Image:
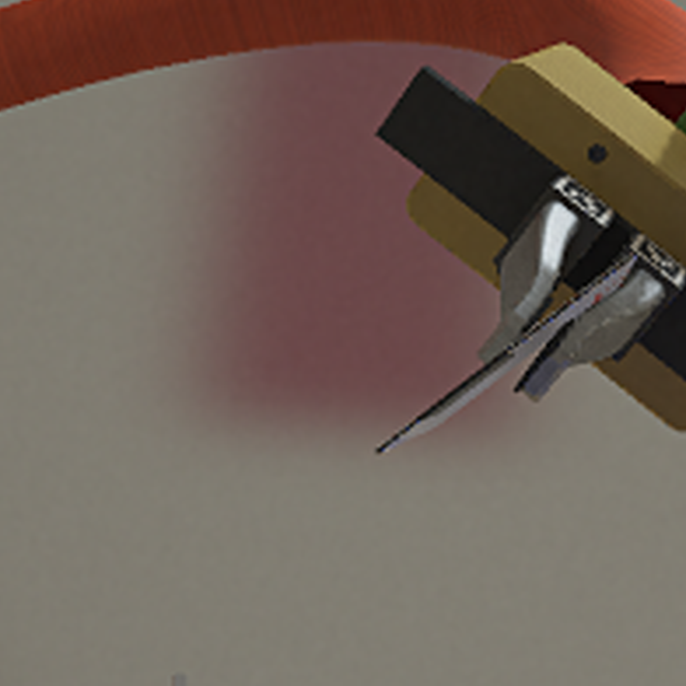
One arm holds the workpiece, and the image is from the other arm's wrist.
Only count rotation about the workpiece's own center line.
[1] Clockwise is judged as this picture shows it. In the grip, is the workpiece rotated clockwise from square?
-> yes

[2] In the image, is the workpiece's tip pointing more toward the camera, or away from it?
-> toward

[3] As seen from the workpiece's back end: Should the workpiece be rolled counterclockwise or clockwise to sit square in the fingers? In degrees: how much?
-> 14° clockwise
